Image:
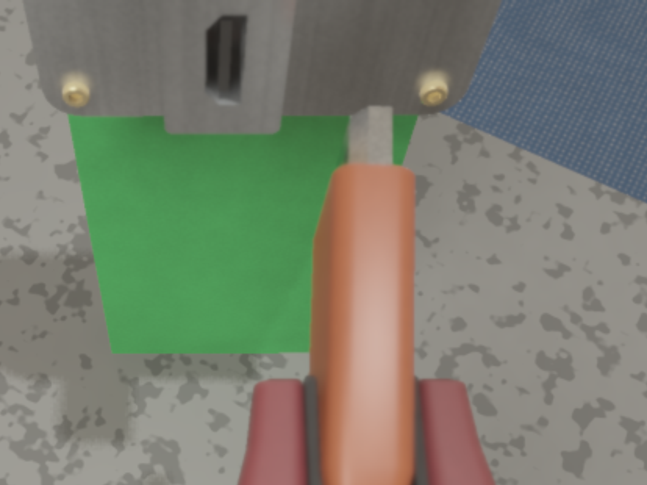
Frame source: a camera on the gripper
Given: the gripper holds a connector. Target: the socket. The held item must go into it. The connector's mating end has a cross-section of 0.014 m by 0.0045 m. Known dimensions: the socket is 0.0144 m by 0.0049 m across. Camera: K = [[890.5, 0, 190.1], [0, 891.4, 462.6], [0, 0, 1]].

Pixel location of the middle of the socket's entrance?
[225, 62]

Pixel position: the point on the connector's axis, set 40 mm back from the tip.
[355, 461]

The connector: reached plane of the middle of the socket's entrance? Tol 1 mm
No

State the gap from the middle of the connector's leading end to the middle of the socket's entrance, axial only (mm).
10.2 mm

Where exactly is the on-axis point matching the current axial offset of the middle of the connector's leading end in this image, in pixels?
[226, 128]

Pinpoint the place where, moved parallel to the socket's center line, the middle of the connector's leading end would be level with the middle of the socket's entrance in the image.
[356, 74]

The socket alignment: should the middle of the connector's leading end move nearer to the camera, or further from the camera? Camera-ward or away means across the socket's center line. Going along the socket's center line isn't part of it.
Nearer

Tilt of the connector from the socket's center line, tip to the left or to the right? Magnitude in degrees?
Right, 5°

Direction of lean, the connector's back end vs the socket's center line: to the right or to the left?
Left

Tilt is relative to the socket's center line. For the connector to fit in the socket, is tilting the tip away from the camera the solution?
Yes
